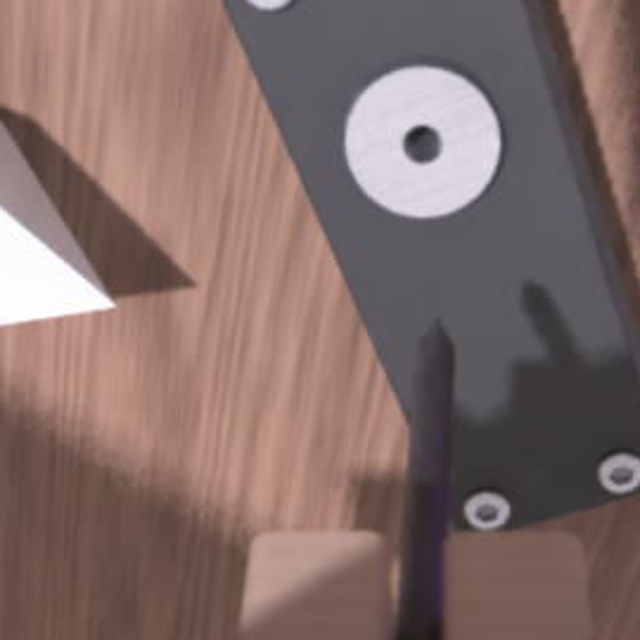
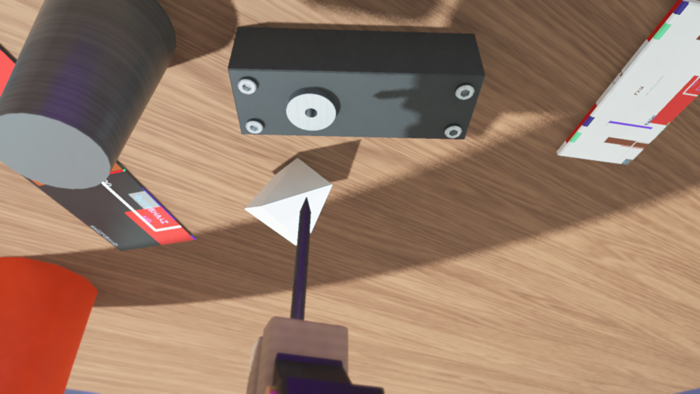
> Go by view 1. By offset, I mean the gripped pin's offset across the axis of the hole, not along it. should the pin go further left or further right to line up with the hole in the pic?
further left

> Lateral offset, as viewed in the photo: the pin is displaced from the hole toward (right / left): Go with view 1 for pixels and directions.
Right

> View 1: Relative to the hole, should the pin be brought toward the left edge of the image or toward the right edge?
It should be brought toward the left edge.
